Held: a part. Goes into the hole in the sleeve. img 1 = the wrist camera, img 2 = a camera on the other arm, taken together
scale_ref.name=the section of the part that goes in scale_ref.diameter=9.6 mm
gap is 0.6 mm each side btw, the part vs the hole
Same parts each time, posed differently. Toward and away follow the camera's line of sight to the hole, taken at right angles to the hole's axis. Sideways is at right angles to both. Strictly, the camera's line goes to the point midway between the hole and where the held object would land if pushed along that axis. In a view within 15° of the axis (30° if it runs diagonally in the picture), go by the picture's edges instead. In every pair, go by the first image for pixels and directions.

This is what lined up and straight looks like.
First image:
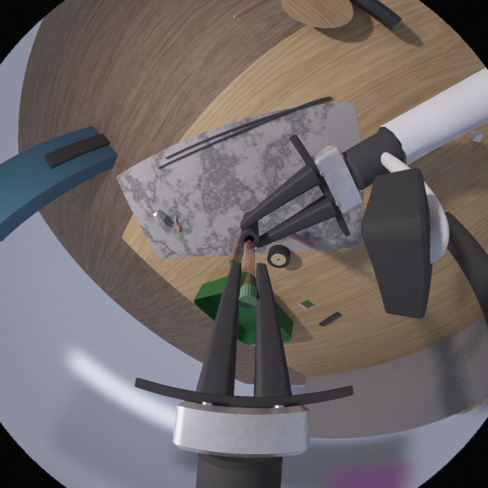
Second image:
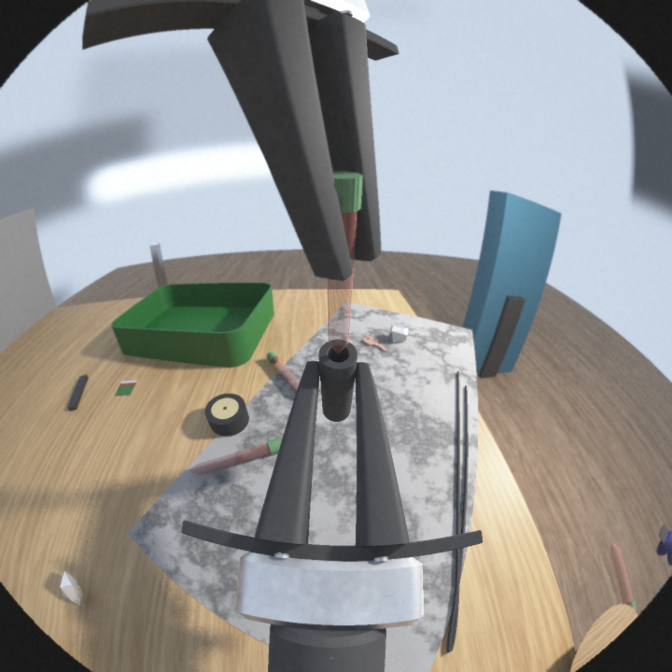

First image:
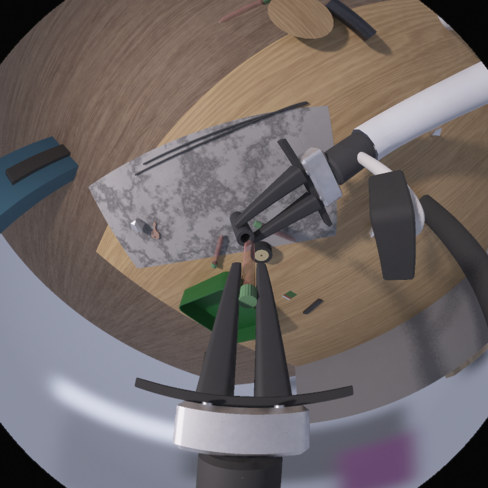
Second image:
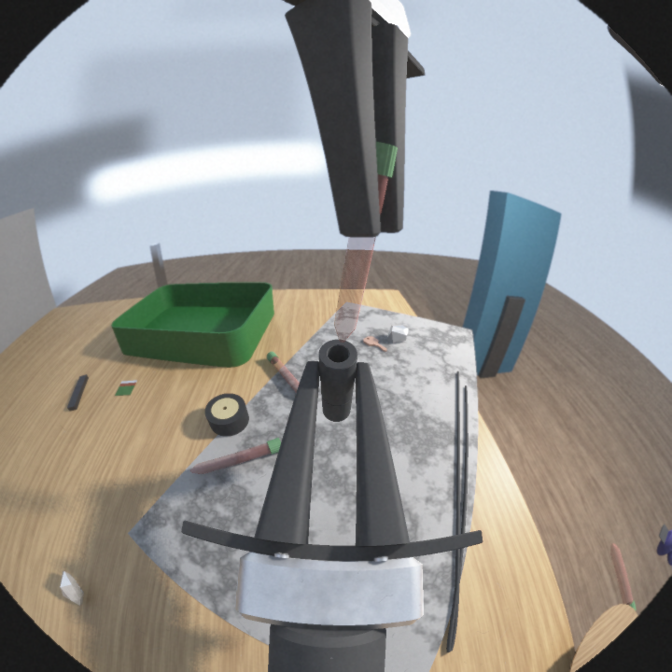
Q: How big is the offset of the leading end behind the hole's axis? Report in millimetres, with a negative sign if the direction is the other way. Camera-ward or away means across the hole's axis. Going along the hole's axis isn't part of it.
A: -2.2

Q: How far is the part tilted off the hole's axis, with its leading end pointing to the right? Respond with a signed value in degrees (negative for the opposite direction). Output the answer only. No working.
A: 12
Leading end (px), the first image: (249, 241)
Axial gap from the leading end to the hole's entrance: 12.7 mm

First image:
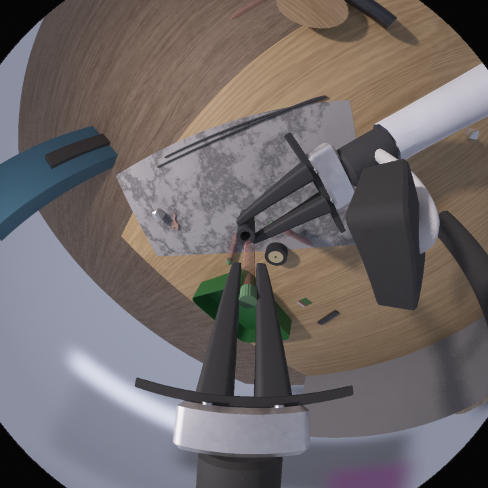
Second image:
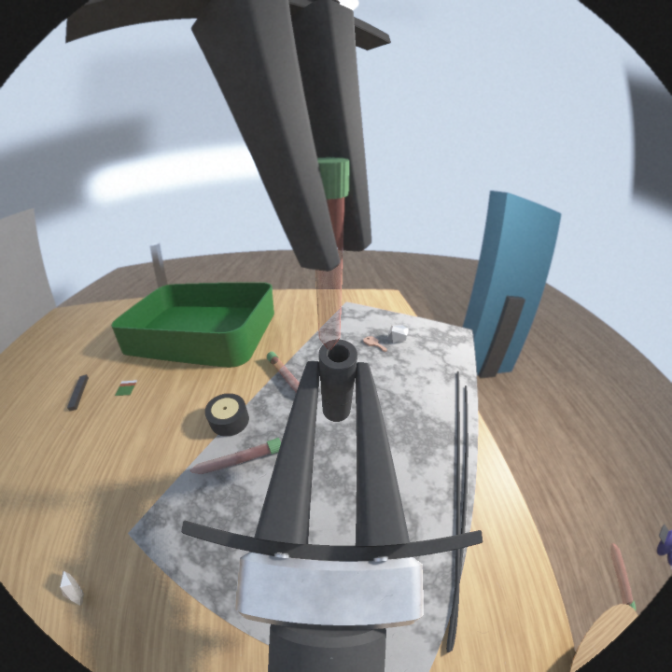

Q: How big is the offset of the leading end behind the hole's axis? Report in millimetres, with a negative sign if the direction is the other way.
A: 1.8

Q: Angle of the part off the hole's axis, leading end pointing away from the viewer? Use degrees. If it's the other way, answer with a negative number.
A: 0

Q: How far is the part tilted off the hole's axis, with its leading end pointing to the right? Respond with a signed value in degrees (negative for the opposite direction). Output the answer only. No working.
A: 0
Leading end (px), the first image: (249, 241)
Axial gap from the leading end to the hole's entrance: 6.3 mm
